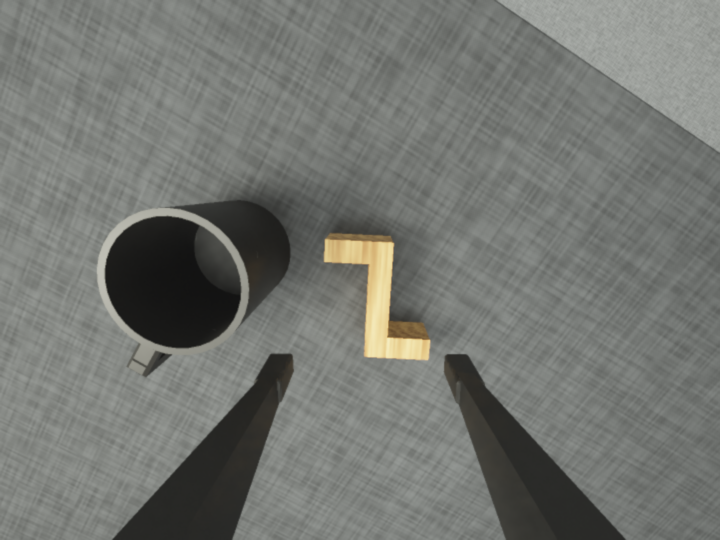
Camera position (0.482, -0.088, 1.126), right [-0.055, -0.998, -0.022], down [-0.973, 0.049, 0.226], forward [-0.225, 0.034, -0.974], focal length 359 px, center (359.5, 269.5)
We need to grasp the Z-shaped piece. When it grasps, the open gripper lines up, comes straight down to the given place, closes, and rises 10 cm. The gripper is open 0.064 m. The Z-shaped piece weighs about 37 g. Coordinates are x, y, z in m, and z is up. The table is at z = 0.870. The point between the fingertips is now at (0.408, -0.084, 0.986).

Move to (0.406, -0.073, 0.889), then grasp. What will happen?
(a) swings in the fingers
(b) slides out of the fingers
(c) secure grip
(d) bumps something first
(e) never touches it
c
